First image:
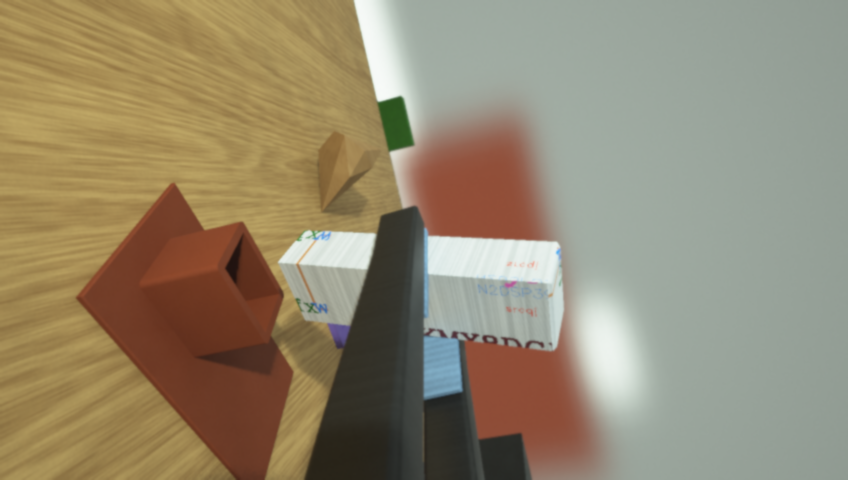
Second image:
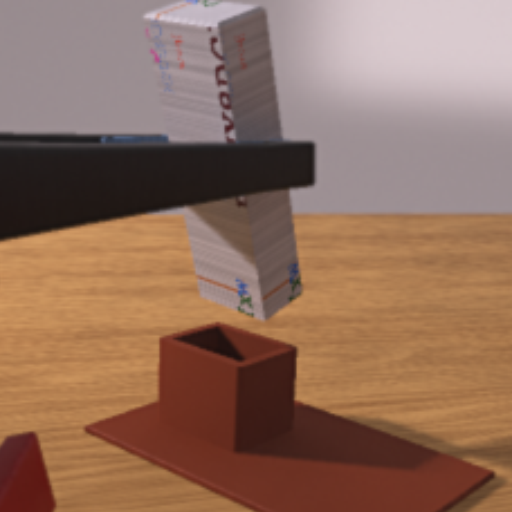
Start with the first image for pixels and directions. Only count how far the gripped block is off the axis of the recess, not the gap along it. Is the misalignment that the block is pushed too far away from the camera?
Yes
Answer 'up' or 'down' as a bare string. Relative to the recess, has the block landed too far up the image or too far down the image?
down
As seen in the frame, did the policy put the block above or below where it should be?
Below
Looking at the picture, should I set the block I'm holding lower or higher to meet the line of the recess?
higher
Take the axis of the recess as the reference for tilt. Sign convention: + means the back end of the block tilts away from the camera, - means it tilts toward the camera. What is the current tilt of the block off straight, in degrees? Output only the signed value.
-14
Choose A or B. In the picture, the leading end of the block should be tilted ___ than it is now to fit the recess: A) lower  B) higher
A
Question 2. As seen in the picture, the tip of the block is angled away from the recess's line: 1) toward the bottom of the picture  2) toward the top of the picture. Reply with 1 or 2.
2
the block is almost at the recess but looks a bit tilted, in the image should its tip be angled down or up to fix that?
its tip should be angled down.
